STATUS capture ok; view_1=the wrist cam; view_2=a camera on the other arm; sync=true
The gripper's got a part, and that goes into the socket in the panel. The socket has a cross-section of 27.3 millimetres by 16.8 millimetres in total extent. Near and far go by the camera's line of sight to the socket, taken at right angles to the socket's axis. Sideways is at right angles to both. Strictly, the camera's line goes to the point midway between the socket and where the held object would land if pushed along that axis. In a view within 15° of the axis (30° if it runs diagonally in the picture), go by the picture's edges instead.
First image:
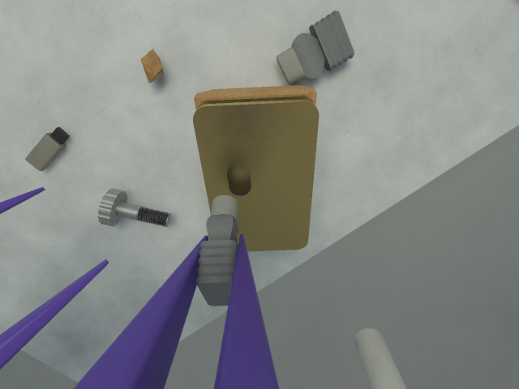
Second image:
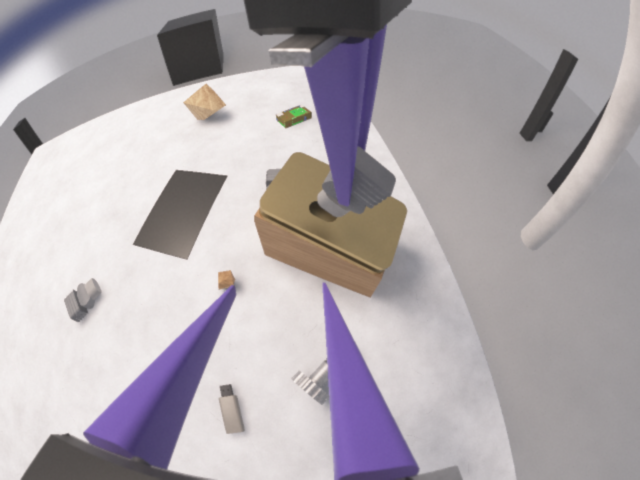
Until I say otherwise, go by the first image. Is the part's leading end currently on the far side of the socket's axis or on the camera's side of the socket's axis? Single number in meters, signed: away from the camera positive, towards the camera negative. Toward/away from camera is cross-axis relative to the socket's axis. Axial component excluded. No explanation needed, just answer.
0.005

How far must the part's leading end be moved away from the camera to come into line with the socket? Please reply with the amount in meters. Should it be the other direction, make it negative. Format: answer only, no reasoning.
-0.005

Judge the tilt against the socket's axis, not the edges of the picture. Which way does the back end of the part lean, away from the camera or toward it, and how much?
Away from the camera, 15 degrees.

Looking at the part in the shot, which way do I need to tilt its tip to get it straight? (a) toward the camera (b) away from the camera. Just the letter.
b

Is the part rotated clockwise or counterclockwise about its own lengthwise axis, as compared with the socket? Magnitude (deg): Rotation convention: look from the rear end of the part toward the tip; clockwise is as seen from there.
0 degrees

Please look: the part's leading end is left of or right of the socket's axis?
left

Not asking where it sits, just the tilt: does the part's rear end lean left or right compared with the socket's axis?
right

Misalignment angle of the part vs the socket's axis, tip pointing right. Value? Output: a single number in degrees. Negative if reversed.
-4

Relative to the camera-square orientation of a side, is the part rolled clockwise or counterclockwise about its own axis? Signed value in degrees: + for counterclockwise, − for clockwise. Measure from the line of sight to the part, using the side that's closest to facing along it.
9

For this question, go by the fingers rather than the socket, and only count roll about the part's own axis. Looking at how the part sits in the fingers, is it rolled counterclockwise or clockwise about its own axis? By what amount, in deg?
0 degrees
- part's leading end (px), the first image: [225, 207]
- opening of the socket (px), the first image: [239, 180]
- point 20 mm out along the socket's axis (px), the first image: [237, 196]
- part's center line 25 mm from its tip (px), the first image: [223, 240]
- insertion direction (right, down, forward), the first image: [-0.01, -0.58, 0.81]
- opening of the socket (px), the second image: [323, 211]
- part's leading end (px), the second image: [331, 204]
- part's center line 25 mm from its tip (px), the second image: [347, 190]
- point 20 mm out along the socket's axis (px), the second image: [328, 199]
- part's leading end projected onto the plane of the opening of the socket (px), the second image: [323, 219]
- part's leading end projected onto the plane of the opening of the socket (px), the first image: [229, 185]

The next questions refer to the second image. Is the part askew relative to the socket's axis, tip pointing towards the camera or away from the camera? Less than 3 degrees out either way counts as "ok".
ok
